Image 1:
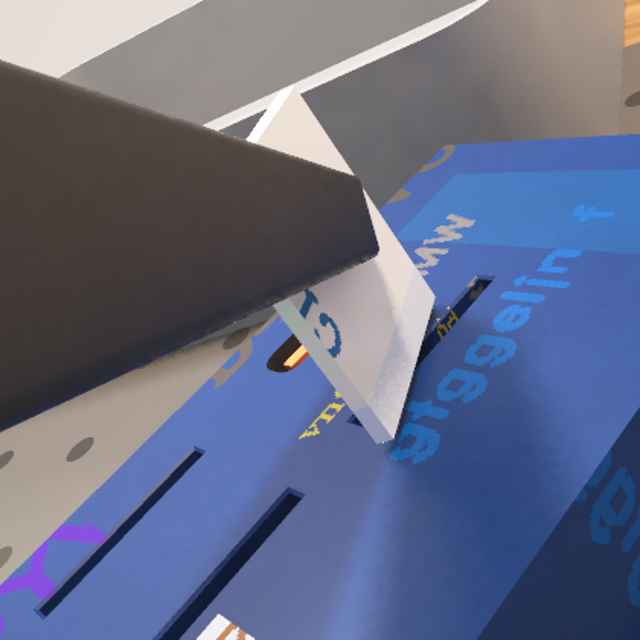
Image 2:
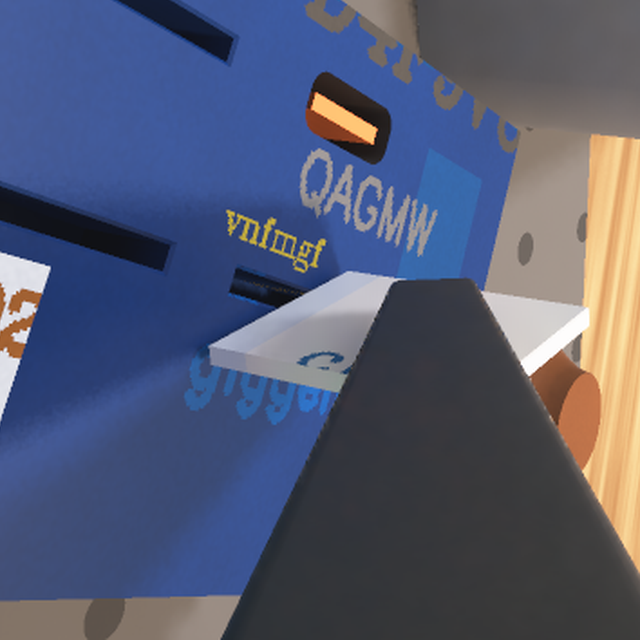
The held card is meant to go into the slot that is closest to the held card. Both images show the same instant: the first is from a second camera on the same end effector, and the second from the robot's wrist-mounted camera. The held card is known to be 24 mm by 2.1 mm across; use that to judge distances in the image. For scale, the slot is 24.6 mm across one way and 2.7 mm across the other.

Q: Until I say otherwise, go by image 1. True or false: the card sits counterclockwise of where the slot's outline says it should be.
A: True.

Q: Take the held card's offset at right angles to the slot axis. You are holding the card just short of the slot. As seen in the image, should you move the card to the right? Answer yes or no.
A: Yes

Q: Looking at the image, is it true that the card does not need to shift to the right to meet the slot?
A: No

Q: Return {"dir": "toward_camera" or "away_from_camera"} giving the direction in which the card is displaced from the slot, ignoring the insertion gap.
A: {"dir": "toward_camera"}

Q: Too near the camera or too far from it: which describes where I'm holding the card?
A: Too near the camera.

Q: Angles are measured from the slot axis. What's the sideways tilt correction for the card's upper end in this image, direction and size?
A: Right, 2°

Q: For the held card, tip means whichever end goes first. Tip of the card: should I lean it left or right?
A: Left.
